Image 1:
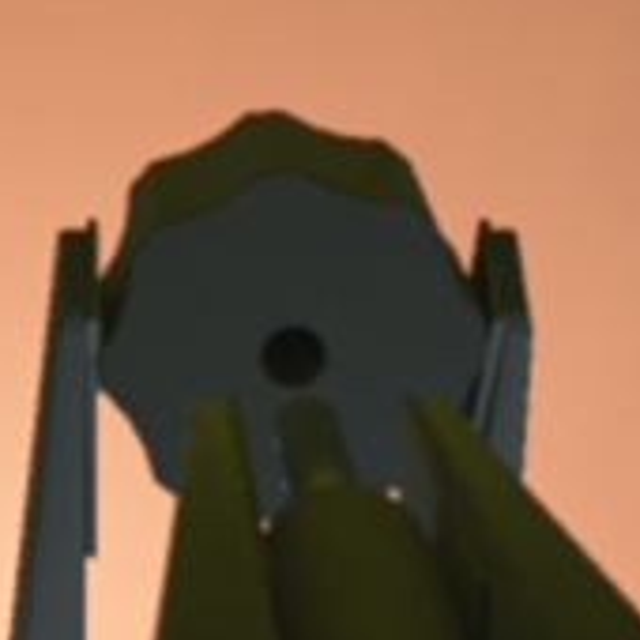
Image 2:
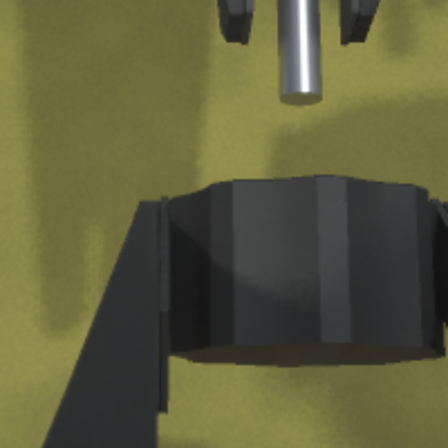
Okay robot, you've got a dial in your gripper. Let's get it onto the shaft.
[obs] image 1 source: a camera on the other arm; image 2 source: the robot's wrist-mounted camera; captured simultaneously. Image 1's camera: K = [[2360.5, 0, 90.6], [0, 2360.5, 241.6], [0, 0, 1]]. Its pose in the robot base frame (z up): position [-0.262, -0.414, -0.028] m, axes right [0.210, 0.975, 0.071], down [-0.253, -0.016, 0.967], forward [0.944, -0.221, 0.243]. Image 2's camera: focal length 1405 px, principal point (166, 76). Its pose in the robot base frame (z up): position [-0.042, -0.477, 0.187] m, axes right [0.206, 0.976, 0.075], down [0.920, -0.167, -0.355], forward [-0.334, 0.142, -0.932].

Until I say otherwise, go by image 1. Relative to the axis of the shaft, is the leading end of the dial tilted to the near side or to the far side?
far side
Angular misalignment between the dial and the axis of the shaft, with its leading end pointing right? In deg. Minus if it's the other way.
-1
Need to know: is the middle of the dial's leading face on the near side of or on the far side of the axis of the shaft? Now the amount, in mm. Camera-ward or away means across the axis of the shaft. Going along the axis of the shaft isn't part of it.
1.7 mm to the near side
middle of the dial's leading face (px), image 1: (293, 357)
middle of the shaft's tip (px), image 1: (306, 428)
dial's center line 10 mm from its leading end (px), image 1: (284, 313)
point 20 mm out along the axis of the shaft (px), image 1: (285, 348)
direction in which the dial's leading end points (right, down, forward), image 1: [0.00, 0.32, -0.95]
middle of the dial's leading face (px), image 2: (302, 202)
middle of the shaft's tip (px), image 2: (301, 99)
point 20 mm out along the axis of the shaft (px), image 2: (306, 264)
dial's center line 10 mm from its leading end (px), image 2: (304, 288)
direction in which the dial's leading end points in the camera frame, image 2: [0.00, -0.96, 0.28]
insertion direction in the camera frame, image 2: [0.00, -0.94, 0.34]
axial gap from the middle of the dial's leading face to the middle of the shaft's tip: 12.3 mm
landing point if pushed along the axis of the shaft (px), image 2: (299, 103)
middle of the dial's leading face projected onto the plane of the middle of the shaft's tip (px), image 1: (307, 406)
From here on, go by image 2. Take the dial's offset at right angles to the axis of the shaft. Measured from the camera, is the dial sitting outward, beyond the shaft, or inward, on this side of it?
Outward
